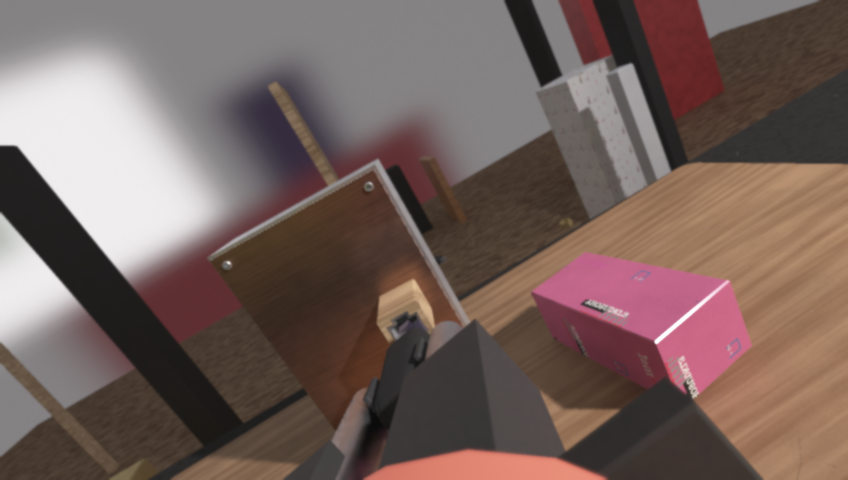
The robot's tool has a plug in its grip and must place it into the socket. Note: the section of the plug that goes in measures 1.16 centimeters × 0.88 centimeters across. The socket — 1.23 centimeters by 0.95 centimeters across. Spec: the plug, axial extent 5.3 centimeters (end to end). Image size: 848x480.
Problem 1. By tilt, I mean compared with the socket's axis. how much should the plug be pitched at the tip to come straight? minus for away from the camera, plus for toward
+5°

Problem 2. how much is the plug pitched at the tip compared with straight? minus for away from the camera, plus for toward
-5°

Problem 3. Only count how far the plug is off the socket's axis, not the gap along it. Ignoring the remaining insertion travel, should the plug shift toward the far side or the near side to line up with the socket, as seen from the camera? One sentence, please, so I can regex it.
It should shift toward the far side.

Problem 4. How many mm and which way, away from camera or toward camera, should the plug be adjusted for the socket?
1.7 mm away from the camera.

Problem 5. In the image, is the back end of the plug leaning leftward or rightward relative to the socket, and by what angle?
Leftward, 5°

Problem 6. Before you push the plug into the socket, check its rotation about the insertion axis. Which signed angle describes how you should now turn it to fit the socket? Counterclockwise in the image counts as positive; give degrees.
-14°

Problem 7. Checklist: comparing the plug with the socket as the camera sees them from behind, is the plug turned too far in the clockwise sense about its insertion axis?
No

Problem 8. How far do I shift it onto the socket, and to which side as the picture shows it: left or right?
2.4 mm to the left

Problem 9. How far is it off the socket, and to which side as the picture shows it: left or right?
2.4 mm to the right

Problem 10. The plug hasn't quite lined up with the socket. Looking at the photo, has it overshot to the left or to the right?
It has overshot to the right.
